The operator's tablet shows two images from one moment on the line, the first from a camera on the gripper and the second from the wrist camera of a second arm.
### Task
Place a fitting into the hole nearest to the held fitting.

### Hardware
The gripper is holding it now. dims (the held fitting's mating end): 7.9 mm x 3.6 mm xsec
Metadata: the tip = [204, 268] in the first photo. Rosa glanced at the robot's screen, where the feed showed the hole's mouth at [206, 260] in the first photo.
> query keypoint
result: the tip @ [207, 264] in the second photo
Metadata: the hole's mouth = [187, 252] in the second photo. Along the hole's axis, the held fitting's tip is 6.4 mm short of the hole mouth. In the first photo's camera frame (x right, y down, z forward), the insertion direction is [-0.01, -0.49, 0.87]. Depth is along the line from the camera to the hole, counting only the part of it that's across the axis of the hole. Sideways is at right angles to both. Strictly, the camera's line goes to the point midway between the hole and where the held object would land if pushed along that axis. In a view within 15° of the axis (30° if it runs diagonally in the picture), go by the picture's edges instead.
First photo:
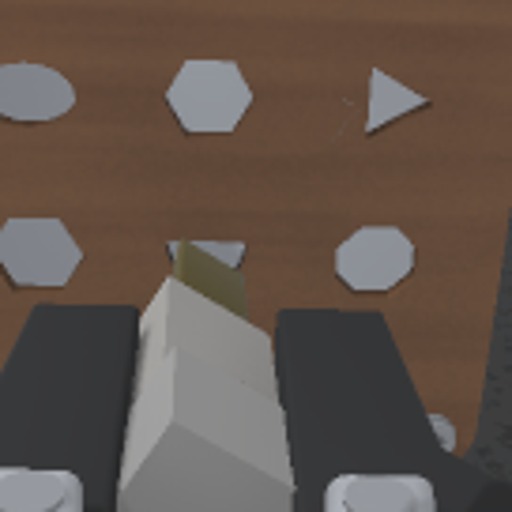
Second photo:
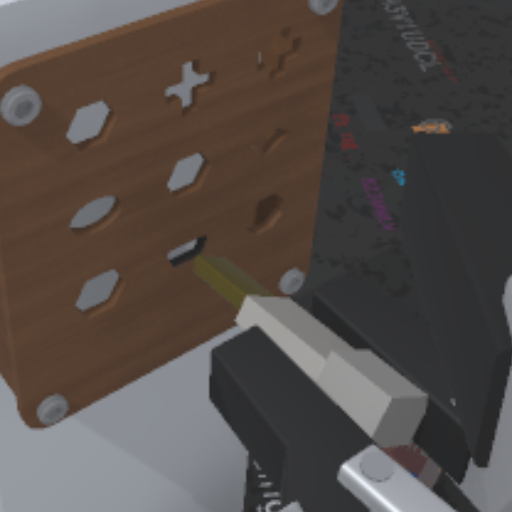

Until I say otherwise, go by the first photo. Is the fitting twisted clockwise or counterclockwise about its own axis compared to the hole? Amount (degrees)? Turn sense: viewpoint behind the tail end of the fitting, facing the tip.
clockwise, 32°

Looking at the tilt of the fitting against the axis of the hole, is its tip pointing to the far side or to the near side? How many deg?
far side, 6°

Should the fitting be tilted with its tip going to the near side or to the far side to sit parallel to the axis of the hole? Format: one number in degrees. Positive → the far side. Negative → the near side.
-6

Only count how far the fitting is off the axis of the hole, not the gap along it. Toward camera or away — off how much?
2.1 mm toward the camera.

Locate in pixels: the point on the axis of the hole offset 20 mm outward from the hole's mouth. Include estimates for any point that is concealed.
[204, 351]

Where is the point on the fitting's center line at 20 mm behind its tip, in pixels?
[205, 347]

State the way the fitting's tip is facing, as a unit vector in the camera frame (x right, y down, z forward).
[-0.02, -0.40, 0.92]

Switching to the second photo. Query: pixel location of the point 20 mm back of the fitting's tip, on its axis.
[280, 324]

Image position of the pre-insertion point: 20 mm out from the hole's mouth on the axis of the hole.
[254, 318]

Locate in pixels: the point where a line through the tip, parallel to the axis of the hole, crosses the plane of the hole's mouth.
[186, 244]

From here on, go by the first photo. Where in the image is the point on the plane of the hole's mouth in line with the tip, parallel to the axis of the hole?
[205, 243]

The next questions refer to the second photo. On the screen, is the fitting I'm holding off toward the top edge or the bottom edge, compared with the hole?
top

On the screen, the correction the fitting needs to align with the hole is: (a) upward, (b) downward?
(b) downward
